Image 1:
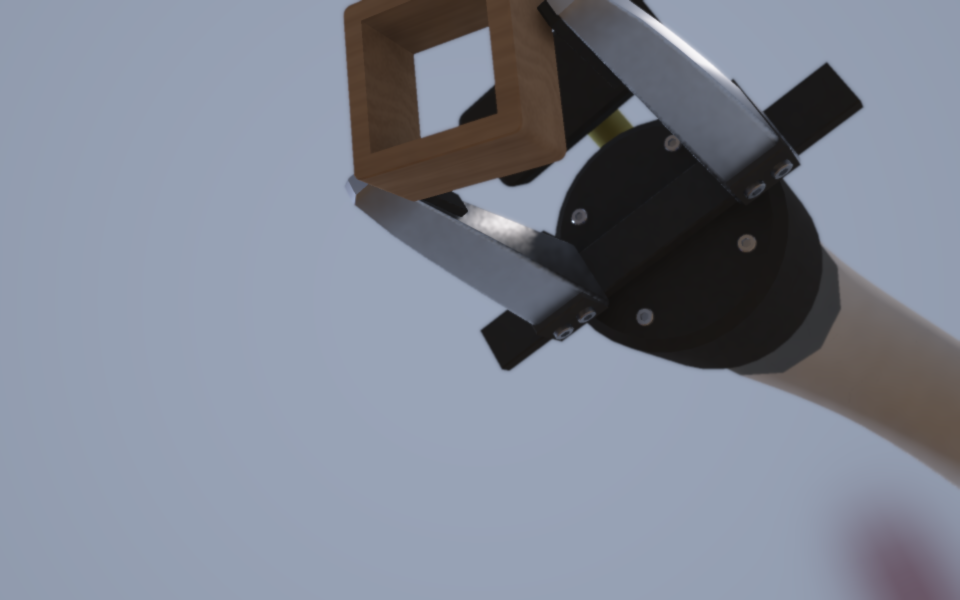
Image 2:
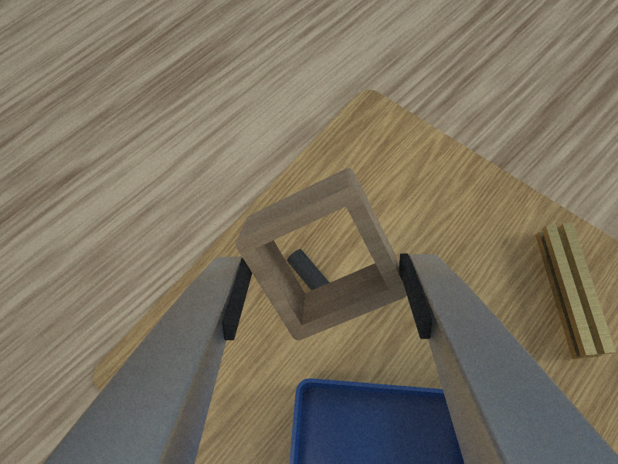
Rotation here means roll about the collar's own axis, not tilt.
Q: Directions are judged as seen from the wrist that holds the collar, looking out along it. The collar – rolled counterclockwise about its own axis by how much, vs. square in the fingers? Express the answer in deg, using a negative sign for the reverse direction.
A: 26.0

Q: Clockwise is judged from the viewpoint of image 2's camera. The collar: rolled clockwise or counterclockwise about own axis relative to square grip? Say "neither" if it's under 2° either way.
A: Counterclockwise
